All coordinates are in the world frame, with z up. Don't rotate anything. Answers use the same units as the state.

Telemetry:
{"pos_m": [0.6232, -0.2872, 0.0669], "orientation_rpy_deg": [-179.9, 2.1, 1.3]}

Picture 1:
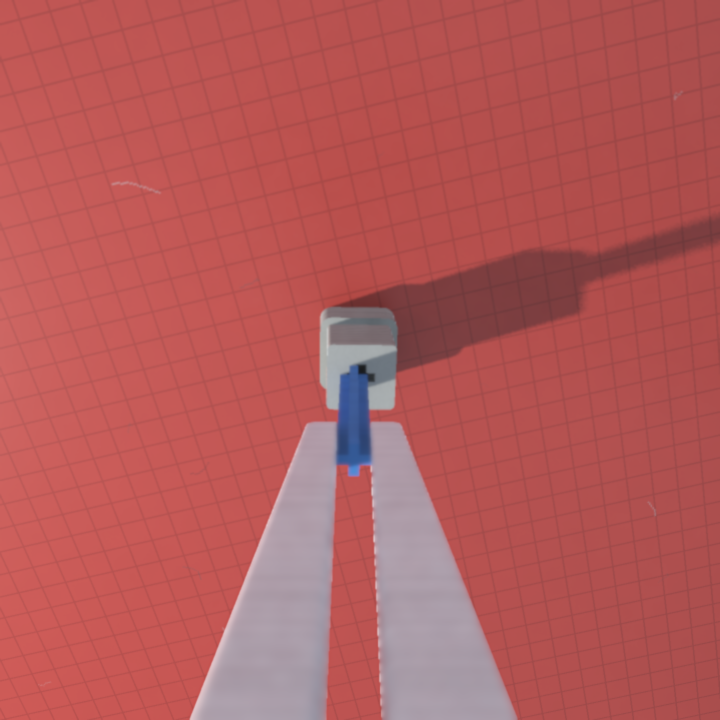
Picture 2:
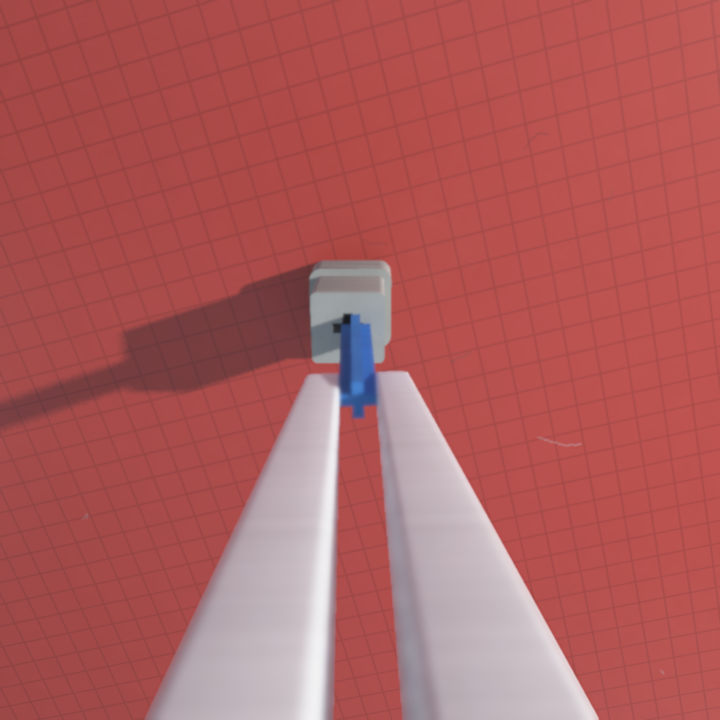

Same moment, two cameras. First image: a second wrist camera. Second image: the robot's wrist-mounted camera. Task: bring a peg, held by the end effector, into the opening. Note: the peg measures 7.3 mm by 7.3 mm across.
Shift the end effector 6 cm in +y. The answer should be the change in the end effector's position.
[0.0000, 0.0600, 0.0000]
